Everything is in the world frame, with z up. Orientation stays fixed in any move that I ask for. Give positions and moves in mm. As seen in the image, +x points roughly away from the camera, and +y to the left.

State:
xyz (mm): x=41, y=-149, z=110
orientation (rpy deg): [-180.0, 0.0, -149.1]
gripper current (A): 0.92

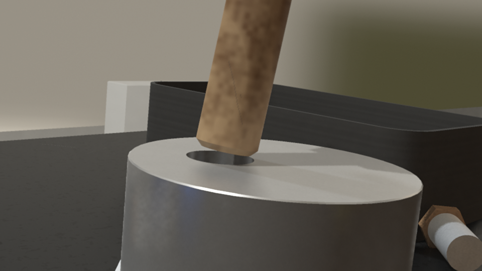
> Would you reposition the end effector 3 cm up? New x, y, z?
x=41, y=-149, z=140
